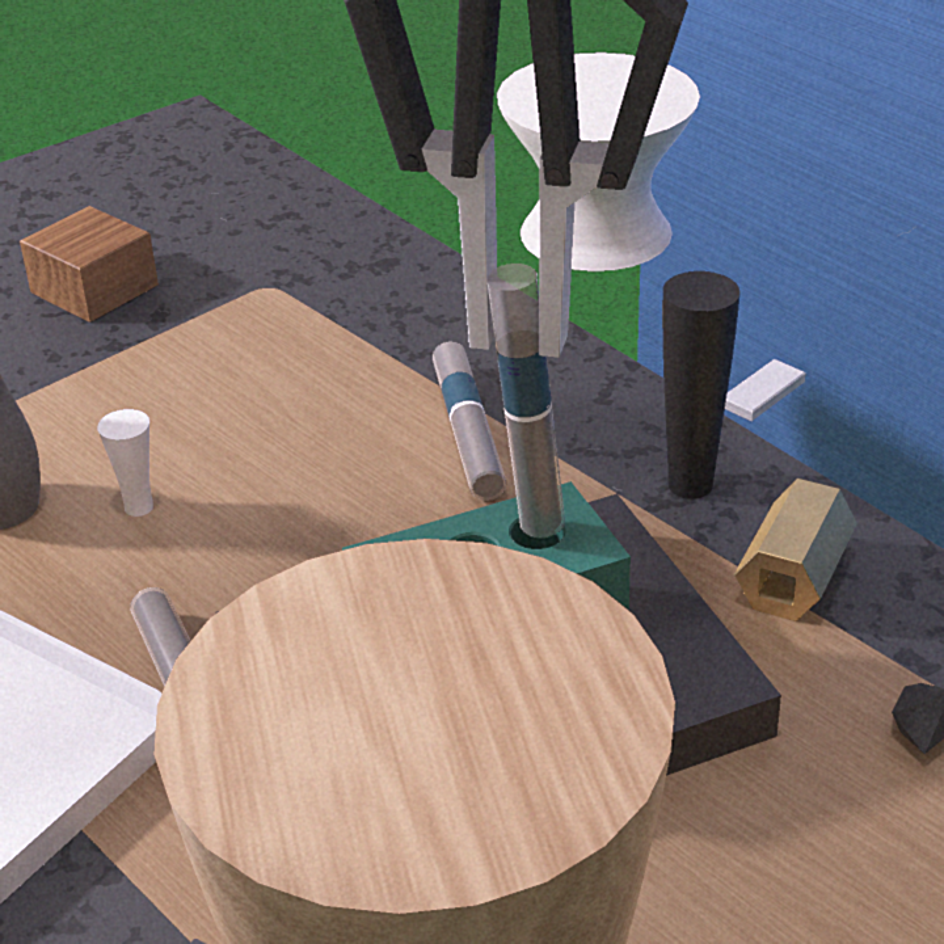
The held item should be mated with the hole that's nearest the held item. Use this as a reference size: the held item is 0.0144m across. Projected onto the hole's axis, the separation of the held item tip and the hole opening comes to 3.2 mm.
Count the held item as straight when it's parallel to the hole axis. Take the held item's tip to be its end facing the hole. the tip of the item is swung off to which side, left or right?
right

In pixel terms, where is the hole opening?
(537, 531)

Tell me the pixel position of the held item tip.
(543, 524)

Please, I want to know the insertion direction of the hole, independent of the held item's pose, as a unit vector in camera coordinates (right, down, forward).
[0.03, 0.80, 0.60]

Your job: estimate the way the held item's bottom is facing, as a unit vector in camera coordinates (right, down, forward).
[0.12, 0.78, 0.61]

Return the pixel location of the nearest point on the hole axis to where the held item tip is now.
(536, 523)

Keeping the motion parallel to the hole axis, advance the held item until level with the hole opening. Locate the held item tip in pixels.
(543, 532)

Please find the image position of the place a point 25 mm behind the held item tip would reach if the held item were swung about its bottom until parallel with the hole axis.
(542, 462)
